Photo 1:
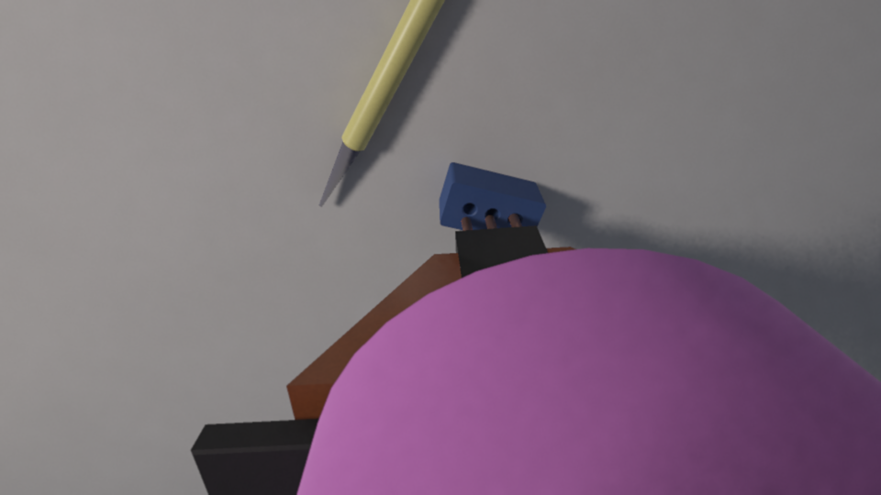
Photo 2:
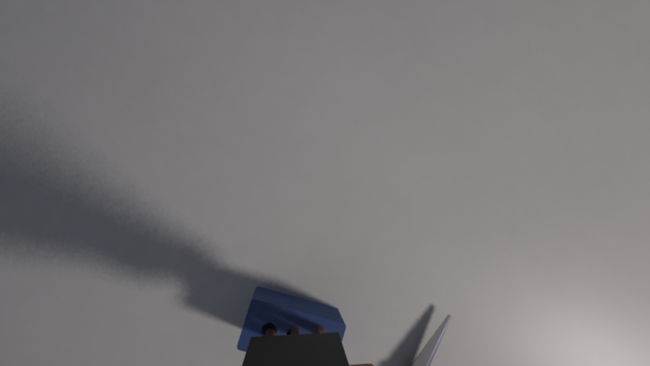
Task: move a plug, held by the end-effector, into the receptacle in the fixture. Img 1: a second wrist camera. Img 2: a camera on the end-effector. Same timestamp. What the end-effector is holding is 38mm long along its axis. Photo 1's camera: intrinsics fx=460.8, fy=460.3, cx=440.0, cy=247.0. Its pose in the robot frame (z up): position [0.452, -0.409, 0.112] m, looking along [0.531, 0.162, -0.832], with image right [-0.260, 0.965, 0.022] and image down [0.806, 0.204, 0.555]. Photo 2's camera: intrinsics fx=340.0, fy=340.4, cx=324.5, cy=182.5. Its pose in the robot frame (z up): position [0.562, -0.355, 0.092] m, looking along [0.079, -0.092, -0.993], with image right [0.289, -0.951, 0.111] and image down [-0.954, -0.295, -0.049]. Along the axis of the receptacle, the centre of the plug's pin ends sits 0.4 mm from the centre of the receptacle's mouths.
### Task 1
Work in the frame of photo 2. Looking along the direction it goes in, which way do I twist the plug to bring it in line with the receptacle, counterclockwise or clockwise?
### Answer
Twist it 18° clockwise.
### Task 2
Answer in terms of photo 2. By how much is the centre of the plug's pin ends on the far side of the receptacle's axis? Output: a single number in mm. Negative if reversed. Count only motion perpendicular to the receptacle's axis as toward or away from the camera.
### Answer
-1
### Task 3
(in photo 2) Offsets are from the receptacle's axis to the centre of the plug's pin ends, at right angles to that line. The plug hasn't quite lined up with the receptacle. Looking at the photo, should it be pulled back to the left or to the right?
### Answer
It should be pulled back to the left.
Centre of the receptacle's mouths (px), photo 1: (492, 214)
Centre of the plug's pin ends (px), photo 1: (489, 219)
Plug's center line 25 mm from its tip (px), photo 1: (501, 262)
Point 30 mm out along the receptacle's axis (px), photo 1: (505, 267)
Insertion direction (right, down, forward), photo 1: [-0.02, -0.55, 0.83]
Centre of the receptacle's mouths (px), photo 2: (292, 336)
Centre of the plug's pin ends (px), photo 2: (295, 332)
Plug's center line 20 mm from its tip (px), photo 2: (295, 361)
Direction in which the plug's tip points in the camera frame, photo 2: [-0.09, 0.04, 1.00]
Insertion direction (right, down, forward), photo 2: [-0.11, 0.05, 0.99]
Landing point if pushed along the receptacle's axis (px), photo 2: (295, 331)
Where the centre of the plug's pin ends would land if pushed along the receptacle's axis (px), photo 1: (489, 218)
